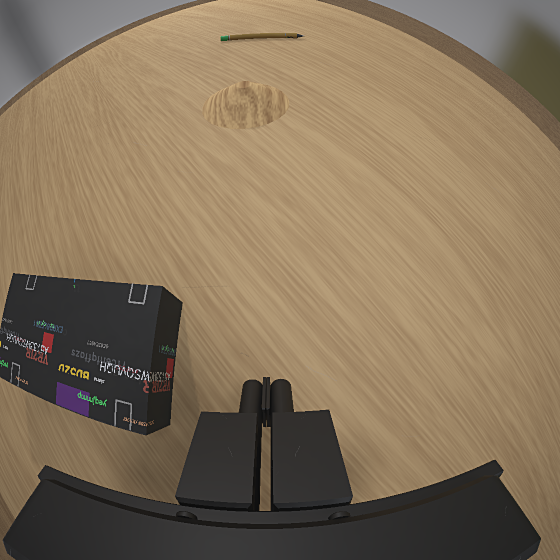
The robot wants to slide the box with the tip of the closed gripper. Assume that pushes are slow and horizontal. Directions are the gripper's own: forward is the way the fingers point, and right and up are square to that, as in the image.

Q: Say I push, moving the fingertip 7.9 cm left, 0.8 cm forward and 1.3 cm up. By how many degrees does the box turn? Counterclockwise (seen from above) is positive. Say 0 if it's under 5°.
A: 0
